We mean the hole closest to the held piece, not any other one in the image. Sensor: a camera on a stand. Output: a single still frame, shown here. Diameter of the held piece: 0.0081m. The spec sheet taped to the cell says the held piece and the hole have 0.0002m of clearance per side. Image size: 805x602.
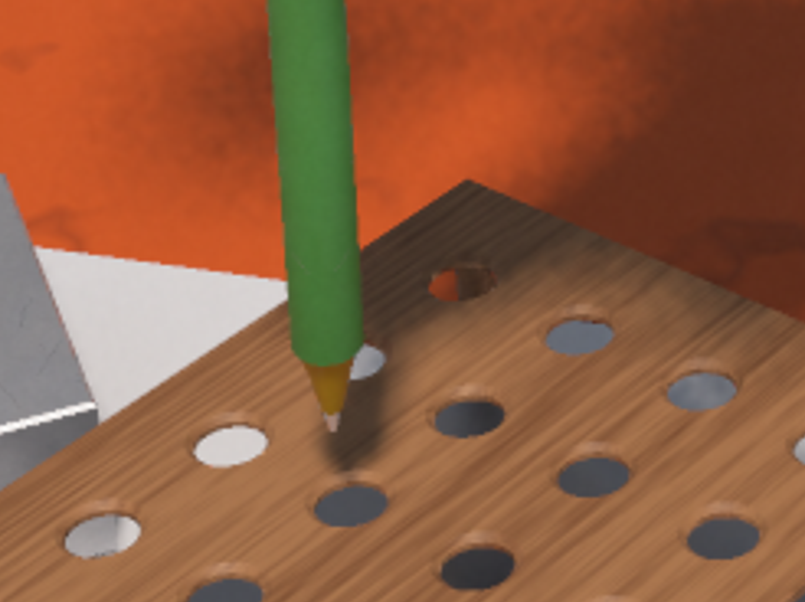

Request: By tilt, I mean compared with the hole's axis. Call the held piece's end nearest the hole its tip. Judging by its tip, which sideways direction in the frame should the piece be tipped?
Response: Right
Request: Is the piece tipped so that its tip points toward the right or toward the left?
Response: Its tip points toward the left.
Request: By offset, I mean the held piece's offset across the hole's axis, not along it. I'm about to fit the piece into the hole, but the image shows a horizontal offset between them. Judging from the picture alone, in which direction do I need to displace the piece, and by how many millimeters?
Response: Right, 1.1 mm.
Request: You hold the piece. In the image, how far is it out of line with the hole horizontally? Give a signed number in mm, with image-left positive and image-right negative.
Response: +1.1 mm
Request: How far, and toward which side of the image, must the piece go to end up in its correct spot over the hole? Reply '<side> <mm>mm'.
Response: right 1.1mm
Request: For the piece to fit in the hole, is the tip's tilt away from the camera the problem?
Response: Yes
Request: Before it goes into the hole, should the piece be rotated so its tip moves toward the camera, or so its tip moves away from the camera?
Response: It should be rotated so its tip moves toward the camera.
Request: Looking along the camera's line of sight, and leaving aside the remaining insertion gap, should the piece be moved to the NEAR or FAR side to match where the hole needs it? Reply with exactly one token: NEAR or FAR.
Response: FAR
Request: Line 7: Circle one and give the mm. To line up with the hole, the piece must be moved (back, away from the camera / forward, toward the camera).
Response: Back, away from the camera, 2.7 mm
